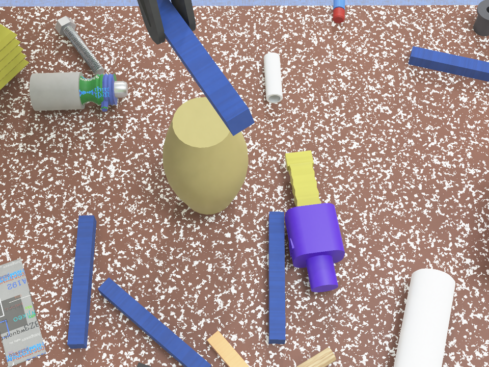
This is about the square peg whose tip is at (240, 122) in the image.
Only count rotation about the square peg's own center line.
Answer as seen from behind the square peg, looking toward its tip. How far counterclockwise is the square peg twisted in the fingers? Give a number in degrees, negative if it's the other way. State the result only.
-14
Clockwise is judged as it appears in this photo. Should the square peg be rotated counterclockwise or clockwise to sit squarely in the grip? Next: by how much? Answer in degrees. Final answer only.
14 degrees clockwise
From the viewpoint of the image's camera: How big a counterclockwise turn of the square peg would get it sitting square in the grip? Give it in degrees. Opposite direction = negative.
-14
